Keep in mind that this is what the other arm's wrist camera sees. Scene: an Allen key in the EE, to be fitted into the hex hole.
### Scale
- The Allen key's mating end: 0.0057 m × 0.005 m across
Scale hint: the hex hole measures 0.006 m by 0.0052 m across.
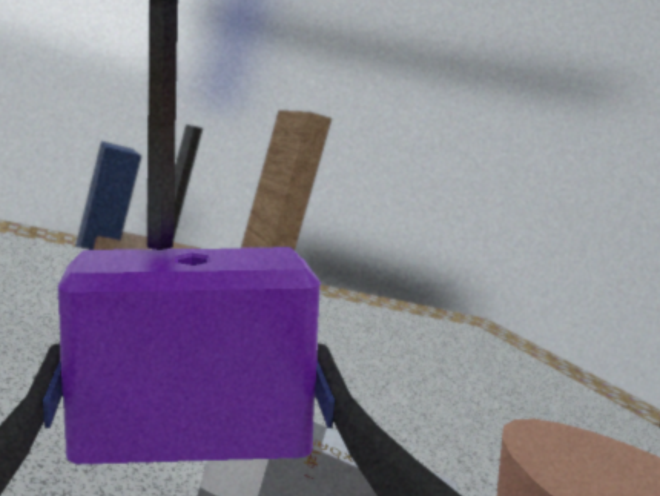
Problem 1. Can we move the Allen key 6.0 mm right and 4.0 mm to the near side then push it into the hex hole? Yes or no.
No. Roll the Allen key 2.4° clockwise, as seen from its tail end. Then make that move, and slide it straight in.
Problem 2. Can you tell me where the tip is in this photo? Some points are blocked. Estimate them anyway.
[159, 246]
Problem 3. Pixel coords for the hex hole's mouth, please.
[192, 259]
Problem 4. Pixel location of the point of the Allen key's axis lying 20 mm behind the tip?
[161, 139]
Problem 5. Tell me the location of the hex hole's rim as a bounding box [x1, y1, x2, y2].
[177, 254, 207, 264]
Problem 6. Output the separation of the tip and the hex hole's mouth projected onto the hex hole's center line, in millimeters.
1.2
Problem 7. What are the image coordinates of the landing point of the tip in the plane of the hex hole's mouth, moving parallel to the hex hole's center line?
[159, 252]
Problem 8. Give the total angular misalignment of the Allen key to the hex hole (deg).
2.0
